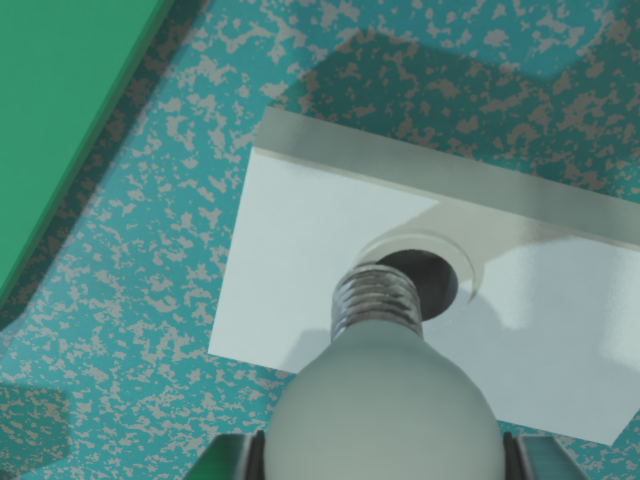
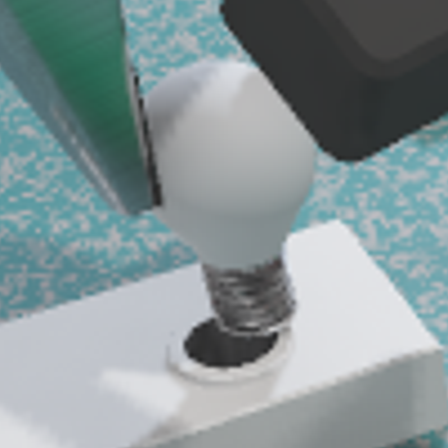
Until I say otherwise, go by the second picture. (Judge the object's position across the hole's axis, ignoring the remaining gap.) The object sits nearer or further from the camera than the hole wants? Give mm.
Further, 3 mm.

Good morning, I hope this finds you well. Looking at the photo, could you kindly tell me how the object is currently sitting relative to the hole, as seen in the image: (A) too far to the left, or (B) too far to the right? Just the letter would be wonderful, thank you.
B

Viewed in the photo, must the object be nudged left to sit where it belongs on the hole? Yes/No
Yes
